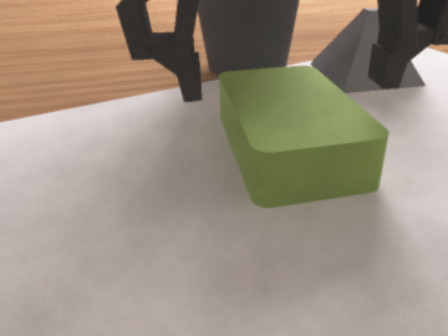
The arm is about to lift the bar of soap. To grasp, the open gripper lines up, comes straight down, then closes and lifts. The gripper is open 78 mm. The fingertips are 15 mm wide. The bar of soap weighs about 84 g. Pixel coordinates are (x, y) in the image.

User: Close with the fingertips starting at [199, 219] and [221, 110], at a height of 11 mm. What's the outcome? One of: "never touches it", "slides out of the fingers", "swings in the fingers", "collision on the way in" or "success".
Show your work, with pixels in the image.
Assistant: Way in: a finger hits the bar of soap at [235, 87].
Answer: collision on the way in
